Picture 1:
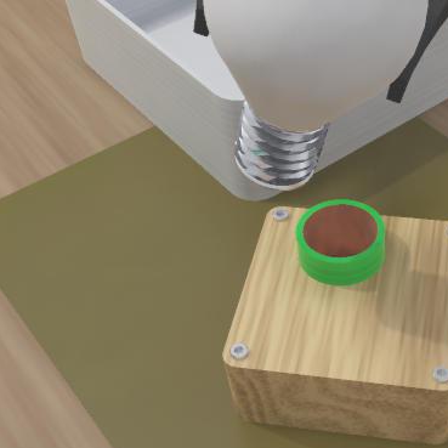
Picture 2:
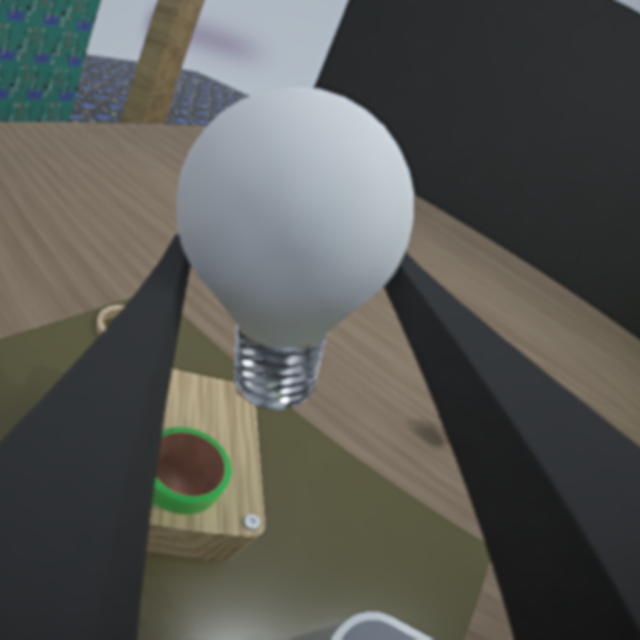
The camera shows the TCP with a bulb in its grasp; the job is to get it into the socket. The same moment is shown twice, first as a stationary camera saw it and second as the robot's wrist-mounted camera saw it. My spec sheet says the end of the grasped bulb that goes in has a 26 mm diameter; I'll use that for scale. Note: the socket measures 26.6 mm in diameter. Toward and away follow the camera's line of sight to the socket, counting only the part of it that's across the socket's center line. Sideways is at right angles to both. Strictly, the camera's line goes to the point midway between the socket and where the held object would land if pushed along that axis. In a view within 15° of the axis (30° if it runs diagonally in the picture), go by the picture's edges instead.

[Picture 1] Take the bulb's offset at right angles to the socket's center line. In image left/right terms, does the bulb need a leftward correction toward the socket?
No
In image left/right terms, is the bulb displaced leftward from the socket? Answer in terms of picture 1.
Yes
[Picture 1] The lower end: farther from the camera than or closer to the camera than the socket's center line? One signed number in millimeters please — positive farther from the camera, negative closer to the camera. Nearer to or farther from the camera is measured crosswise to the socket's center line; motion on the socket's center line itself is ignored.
-6.7
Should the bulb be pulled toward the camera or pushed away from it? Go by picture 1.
pushed
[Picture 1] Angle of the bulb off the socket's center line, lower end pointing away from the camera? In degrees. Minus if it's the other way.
6
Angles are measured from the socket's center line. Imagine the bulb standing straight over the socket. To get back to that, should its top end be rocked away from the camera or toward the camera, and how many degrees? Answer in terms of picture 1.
Away from the camera, 6 degrees.
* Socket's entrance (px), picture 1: (340, 230)
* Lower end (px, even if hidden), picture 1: (274, 161)
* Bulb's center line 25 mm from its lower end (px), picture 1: (290, 100)
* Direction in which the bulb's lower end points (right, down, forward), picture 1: [-0.25, 0.57, 0.78]
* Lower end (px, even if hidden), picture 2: (274, 381)
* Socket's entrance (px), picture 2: (188, 462)
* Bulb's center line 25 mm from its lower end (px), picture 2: (282, 320)
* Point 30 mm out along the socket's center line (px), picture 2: (212, 416)
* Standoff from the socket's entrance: 38.6 mm
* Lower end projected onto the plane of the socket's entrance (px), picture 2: (236, 445)
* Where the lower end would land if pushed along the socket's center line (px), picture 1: (285, 248)
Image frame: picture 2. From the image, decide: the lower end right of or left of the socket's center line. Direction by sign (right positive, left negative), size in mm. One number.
11.5
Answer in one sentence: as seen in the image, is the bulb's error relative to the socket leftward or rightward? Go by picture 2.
Its error is rightward.
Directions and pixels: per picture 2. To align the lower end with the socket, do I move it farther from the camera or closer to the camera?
Closer
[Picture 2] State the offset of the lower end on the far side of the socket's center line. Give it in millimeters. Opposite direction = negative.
17.3
